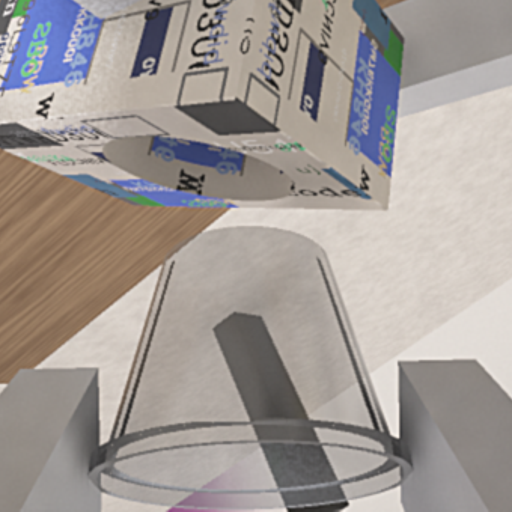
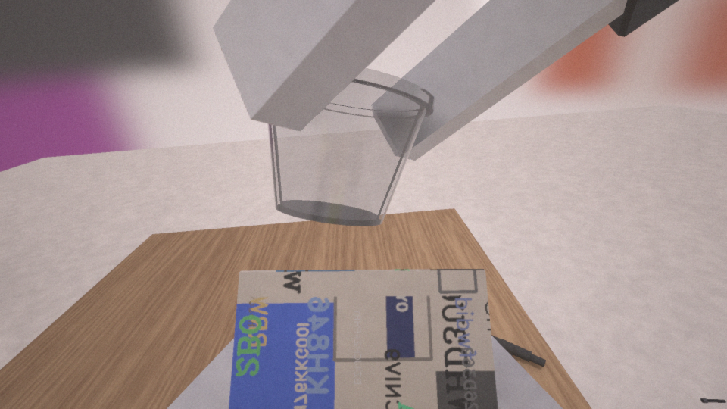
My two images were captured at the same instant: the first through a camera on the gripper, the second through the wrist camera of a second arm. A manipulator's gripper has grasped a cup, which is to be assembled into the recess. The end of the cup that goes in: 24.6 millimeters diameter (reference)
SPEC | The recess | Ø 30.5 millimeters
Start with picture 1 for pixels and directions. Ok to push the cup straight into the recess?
Not yet. Tilt the cup's tail end 9° to the left and 20° further from the camera, pivoting on its leading end. Move the cup 10 mm to the left. Then guide it straight in.
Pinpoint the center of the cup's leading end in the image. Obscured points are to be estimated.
[246, 268]
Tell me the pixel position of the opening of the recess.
[198, 172]
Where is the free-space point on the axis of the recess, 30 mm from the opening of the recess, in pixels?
[154, 377]
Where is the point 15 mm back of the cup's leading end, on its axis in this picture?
[248, 373]
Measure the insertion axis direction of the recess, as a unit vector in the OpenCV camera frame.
[0.18, -0.91, 0.37]
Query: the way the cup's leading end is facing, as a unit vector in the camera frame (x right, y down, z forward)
[-0.02, -0.75, 0.66]
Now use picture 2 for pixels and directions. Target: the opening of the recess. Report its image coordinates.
[355, 271]
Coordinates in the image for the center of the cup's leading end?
[329, 213]
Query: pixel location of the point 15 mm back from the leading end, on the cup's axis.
[339, 148]
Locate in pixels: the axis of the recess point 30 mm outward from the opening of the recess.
[355, 157]
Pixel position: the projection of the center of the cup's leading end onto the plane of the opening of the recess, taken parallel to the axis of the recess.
[329, 271]
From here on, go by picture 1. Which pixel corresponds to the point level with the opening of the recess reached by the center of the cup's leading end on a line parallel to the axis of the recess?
[260, 183]
